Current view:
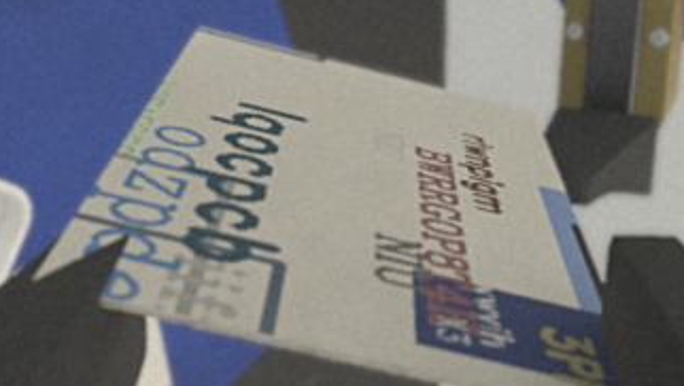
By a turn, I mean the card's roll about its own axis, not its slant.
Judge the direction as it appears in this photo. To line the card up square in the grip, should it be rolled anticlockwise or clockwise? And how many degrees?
Anticlockwise, 14°

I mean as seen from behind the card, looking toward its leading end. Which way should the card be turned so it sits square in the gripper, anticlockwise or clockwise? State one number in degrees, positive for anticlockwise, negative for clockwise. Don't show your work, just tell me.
+14

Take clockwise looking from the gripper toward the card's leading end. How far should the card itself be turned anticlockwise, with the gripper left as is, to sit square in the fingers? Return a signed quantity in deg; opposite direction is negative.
+14

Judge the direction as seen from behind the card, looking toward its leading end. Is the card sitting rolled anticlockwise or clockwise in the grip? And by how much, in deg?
Clockwise, 14°
